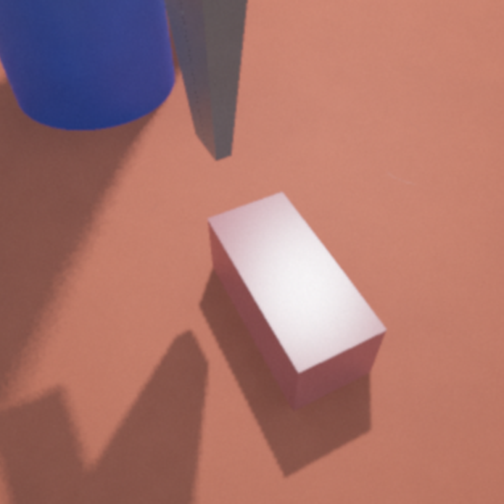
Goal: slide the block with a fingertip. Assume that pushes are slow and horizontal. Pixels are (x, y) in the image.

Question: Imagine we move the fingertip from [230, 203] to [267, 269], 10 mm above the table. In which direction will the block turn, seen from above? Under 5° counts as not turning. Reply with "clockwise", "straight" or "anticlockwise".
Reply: straight

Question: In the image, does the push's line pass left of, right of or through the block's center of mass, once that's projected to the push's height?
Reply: Through it

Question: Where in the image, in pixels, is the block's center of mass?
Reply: [287, 293]
